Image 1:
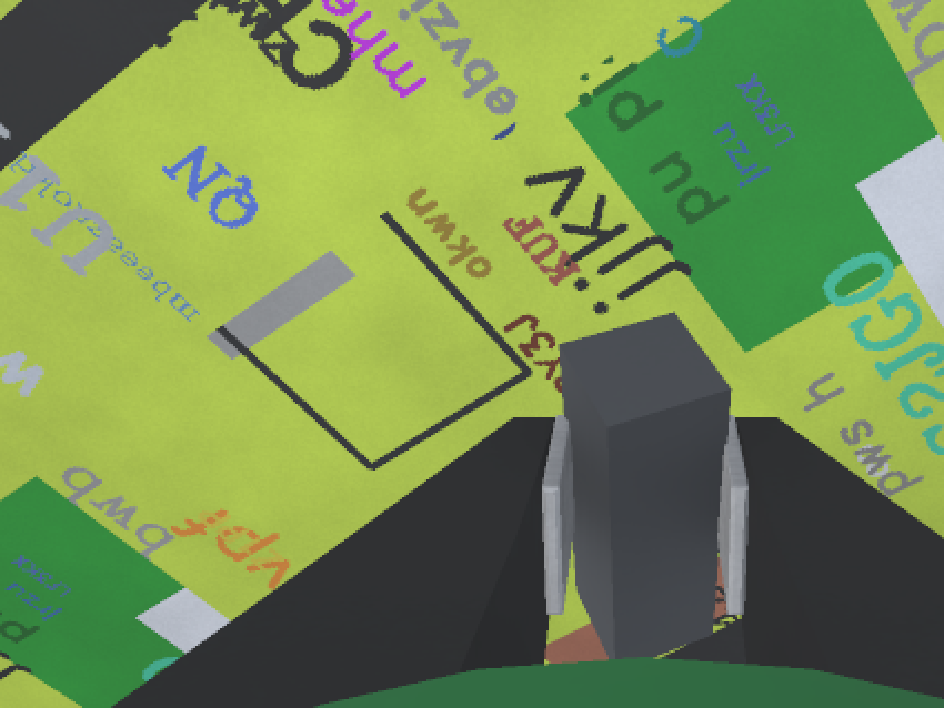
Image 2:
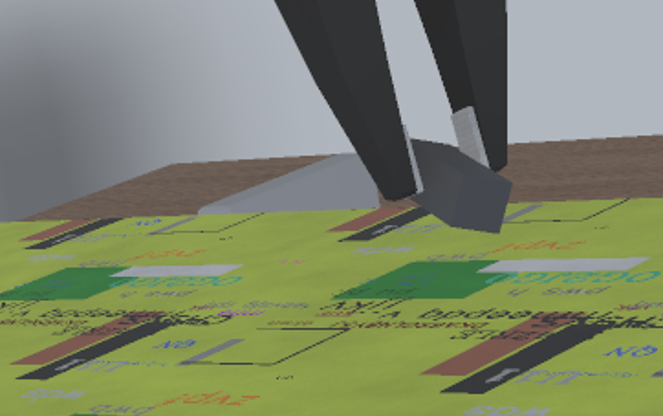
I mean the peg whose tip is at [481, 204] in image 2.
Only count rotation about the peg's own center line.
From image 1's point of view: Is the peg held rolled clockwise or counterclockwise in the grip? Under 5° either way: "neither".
Counterclockwise
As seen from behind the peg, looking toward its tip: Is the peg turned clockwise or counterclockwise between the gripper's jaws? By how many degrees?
24° counterclockwise
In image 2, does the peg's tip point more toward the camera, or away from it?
Toward
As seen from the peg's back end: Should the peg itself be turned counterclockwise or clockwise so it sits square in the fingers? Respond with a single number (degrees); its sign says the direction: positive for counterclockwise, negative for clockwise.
-24
